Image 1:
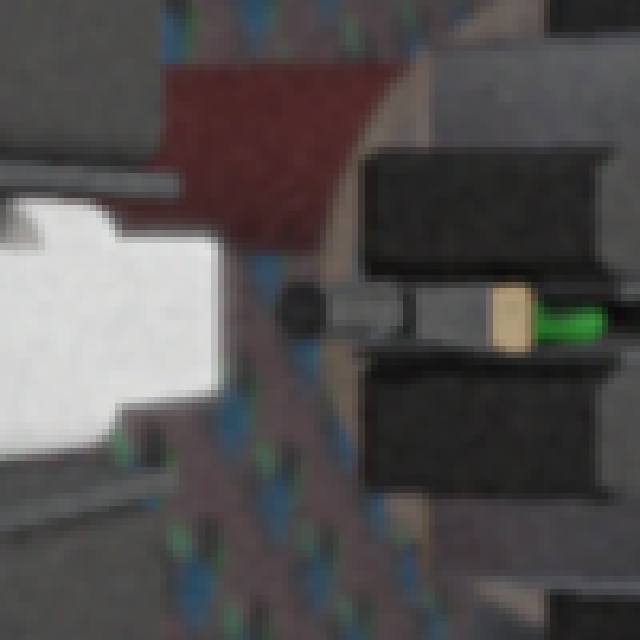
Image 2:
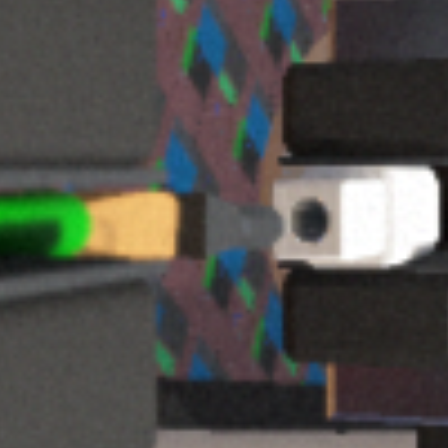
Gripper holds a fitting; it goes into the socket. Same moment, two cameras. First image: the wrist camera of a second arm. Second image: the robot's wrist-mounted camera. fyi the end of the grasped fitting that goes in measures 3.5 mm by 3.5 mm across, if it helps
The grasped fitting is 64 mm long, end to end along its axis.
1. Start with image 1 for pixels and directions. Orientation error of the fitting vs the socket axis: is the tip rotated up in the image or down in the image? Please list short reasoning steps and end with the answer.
Tip at (302, 310)
50 mm back along its center line: (519, 320)
If it were straight, that would be at (530, 296)
The difference has a component of 23.4 px down in the image
At about 13.01 px/mm, that's 23.4 / 13.01 = 1.8 mm
Its tail end leans asin(1.8 / 50) = 2° that way, so its tip points up in the image
Final answer: Up
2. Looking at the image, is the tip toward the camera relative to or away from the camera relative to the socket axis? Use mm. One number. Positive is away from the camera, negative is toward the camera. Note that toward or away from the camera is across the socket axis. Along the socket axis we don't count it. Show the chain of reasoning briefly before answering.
Image 1: tip at (302, 310), socket at (149, 316)
Image 2: tip at (264, 226), socket at (308, 220)
Let g be the gap along the axis, d the offset away from image 1's camera, and s the offset downward in image 1
s ≈ 0.2 mm
In image 1 it looks 8.7 mm out along the axis: 0.41 g - 0.91 d = 8.7
In image 2 it looks 3.6 mm out along the axis: 0.27 g + 0.94 d - 0.18 s = 3.6
Solving: g = 18.2 mm, d = -1.4 mm
Final answer: -1.4
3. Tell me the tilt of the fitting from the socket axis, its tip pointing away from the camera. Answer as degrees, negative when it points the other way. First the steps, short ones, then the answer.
Tip at (302, 310)
50 mm back along its center line: (519, 320)
If it were straight, that would be at (530, 296)
The difference has a component of 13.2 px away from the camera
At about 12.69 px/mm, that's 13.2 / 12.69 = 1.0 mm
Its tail end leans asin(1.0 / 50) = 1° that way, so its tip points toward the camera
Final answer: -1
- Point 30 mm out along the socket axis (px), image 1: (350, 304)
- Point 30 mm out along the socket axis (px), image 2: (202, 232)
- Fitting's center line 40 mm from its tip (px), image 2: (56, 224)
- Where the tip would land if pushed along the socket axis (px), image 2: (321, 219)
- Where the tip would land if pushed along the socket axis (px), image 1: (173, 318)
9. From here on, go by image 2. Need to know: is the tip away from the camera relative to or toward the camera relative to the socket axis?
Toward
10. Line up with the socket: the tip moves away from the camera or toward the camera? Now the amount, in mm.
Away, 1.3 mm
